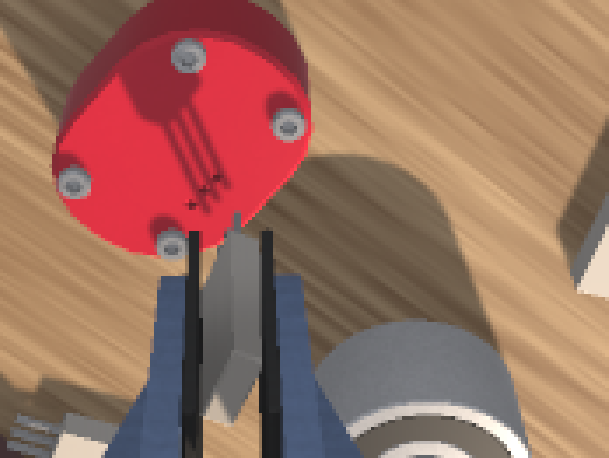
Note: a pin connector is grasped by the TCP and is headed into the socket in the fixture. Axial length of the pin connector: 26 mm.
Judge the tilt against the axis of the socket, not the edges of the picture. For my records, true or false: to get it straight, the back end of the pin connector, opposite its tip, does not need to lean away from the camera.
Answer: False
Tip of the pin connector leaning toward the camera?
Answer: No
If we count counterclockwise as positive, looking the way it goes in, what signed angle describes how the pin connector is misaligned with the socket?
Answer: 15°
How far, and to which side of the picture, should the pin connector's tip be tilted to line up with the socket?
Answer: 2° to the right
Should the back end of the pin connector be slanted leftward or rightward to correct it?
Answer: It should be slanted leftward.
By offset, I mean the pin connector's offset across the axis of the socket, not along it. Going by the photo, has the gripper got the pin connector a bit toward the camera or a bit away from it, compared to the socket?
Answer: A bit away from the camera, 4 mm.
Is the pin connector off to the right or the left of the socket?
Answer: It's off to the right.
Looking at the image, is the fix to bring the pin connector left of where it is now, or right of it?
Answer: The fix is to bring it left.
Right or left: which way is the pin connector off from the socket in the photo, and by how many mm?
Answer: Right, 3 mm
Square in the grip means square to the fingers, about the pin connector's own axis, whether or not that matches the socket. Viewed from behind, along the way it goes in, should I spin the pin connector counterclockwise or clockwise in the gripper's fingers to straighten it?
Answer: counterclockwise
